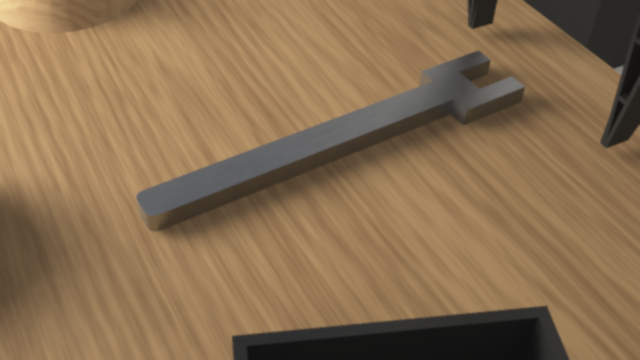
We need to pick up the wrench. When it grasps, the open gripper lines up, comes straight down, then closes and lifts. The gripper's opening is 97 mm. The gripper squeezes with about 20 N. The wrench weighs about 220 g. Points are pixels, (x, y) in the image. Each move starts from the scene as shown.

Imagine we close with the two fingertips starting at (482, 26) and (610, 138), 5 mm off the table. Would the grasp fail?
Yes.

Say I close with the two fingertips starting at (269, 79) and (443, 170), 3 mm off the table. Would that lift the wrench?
Yes

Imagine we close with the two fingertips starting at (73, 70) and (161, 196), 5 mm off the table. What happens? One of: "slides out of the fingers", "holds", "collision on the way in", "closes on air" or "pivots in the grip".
collision on the way in
